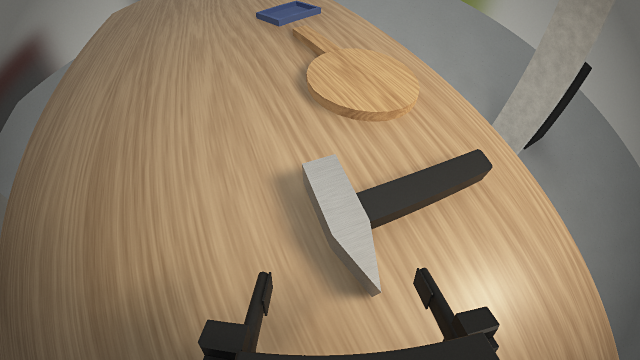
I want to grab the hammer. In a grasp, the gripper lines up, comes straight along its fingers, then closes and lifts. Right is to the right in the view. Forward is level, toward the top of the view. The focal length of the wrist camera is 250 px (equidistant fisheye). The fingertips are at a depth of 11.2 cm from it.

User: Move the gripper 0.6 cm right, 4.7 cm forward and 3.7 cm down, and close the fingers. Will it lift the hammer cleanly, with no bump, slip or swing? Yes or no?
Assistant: Yes

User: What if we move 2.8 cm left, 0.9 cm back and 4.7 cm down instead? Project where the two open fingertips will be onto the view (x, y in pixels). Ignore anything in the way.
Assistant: [241, 301] and [348, 304]

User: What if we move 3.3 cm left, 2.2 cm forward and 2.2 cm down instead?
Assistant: [228, 246] and [344, 249]

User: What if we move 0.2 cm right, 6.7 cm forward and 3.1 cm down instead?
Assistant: [289, 190] and [387, 190]
